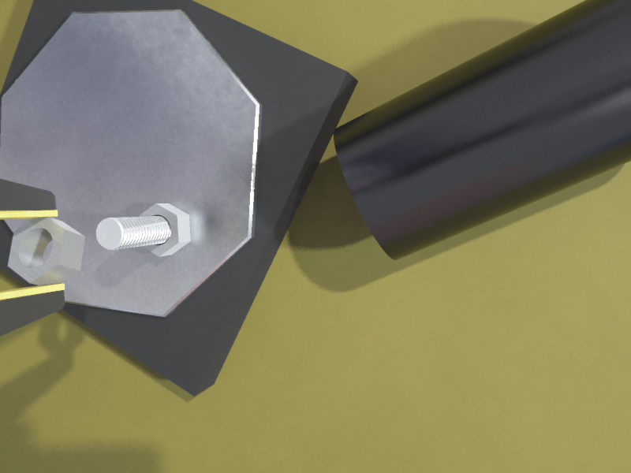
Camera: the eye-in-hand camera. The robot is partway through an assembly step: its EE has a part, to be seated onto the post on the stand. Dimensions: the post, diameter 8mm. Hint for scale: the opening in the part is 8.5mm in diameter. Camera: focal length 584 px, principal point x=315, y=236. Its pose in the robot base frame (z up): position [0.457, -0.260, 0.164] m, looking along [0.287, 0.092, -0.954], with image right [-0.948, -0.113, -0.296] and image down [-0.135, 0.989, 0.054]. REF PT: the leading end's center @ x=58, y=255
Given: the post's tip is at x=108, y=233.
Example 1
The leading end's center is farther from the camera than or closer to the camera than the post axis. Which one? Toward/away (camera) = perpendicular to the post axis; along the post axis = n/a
farther
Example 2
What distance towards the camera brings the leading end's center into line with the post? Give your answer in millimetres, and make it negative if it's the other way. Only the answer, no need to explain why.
1.3
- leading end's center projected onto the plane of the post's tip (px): x=106, y=249
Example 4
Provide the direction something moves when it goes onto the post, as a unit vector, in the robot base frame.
[0.00, 0.00, -1.00]
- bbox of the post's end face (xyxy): [95, 218, 122, 249]
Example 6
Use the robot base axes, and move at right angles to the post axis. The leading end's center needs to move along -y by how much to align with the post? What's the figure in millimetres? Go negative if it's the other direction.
3.9
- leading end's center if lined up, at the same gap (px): x=61, y=237
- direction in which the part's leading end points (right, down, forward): [0.30, 0.25, 0.92]
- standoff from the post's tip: 15.9 mm
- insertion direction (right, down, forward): [0.30, -0.05, 0.95]
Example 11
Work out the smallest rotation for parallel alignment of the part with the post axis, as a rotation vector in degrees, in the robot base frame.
[-18, -3, 0]
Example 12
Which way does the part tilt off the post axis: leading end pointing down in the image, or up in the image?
down
